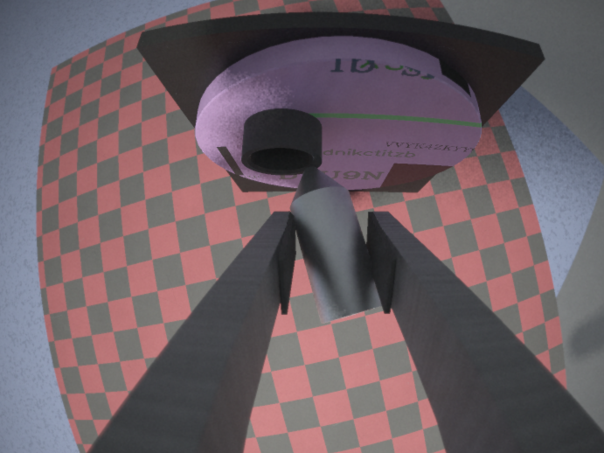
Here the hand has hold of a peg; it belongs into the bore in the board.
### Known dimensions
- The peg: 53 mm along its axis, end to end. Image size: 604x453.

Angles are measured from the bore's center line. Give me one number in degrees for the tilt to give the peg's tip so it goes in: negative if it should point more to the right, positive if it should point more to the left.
-15°
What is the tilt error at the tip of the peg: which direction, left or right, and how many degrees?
Left, 15°
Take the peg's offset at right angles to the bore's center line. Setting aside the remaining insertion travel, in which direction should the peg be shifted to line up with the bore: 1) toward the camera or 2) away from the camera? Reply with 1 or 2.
1
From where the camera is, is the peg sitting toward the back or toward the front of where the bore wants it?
back
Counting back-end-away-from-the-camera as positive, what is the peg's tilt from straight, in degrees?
-8 degrees
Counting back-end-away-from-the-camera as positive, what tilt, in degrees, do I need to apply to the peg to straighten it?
8 degrees
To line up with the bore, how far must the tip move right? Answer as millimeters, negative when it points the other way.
-10.2
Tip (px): (310, 169)
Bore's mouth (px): (281, 161)
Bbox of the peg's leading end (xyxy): [304, 166, 315, 172]
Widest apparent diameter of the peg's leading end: 12 px
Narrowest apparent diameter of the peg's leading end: 5 px
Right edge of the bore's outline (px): (313, 162)
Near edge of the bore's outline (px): (280, 149)
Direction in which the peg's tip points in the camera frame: [-0.27, -0.93, 0.24]
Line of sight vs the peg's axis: 63°
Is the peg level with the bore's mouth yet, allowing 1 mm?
Yes
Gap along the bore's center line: 0.8 mm
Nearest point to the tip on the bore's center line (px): (281, 164)
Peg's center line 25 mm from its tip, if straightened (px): (309, 237)
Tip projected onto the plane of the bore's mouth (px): (310, 167)
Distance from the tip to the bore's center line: 11.4 mm
